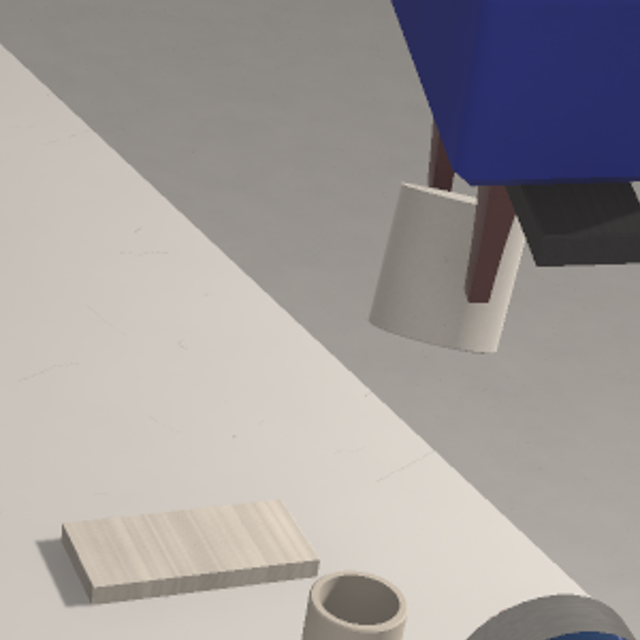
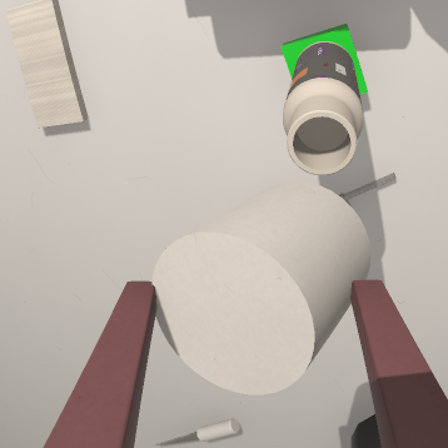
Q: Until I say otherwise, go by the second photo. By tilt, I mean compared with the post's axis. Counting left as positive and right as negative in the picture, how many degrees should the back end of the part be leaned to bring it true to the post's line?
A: -19.4°
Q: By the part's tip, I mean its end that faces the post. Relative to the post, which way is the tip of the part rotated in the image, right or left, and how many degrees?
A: Right, 19.4 degrees
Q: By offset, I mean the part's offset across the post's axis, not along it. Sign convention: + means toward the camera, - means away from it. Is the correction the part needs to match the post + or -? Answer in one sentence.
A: The correction is -.
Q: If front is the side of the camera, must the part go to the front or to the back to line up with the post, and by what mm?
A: To the back, 5.1 mm.
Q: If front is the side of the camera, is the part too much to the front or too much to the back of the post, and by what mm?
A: Too much to the front, 5.1 mm.
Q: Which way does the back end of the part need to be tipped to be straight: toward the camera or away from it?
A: The back end needs to be tipped away from the camera.
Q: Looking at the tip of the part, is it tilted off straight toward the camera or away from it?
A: Away
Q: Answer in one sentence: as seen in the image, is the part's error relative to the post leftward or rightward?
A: Its error is leftward.
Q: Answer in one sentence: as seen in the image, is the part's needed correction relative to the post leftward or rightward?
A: Its needed correction is rightward.
